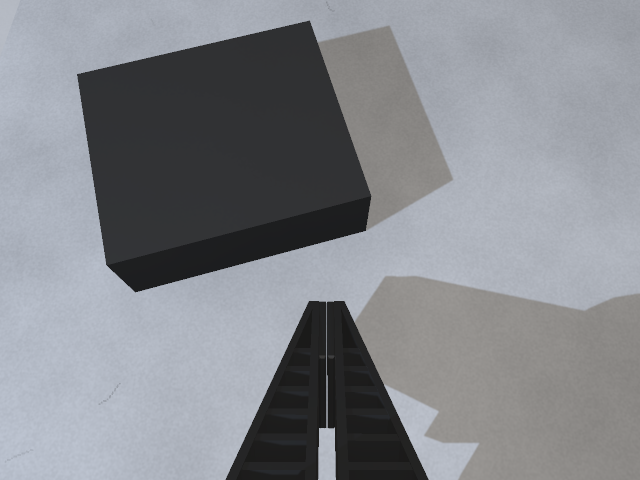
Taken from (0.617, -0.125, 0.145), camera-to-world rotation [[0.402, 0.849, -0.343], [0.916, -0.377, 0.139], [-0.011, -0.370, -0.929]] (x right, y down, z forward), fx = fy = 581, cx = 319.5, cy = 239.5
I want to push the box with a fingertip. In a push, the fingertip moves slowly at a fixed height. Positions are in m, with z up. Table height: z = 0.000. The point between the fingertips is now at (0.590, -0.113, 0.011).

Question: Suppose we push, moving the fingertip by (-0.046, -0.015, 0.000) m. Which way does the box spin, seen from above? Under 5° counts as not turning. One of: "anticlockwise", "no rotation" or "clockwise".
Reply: clockwise
